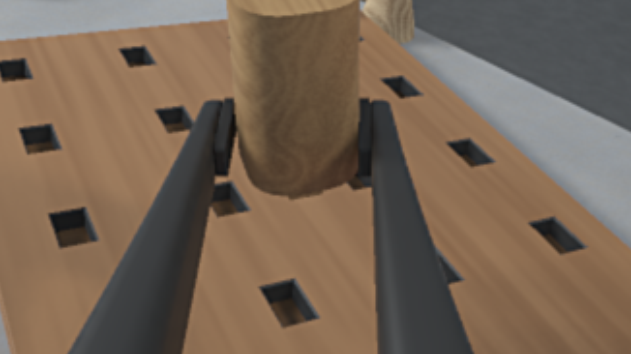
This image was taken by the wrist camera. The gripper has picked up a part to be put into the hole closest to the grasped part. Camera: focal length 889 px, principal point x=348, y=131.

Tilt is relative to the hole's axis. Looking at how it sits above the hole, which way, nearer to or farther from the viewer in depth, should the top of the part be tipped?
Away from the viewer
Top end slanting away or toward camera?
toward
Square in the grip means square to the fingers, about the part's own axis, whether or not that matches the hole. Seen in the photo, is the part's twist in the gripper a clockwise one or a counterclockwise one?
It's a counterclockwise twist.
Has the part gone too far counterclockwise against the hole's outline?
No
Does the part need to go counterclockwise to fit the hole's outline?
Yes
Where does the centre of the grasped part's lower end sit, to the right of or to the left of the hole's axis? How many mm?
1 mm left
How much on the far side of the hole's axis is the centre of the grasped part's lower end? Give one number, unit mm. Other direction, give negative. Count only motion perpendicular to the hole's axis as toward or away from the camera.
1
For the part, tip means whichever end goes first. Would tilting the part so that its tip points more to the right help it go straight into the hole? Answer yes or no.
no
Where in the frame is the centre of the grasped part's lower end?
x=298, y=180
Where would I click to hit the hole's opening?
x=289, y=302
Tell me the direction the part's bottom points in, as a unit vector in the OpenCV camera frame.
[0.00, 0.83, 0.56]
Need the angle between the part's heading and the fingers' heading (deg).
90
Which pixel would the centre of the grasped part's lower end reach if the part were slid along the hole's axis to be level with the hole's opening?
x=286, y=297
